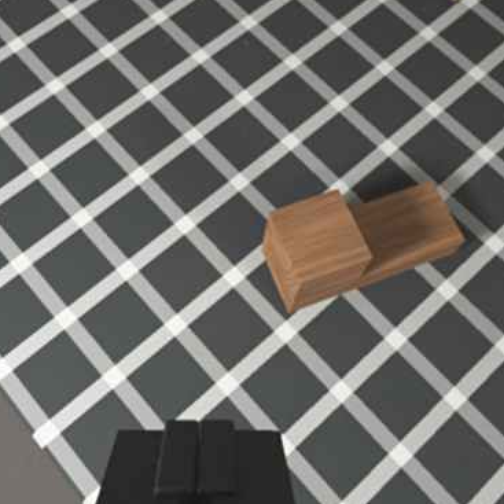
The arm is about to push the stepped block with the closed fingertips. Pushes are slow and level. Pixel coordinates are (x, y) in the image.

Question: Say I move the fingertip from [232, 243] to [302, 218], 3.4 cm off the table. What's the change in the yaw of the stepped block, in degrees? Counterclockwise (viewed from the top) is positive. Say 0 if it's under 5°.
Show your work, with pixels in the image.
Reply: In the image, it goes mostly right.
The center of mass is at [343, 246]. Projected to the push's height, it's at [350, 232].
The push's line passes above the center of mass.
Pushing right, above the center of mass, turns it clockwise.
Answer: -19
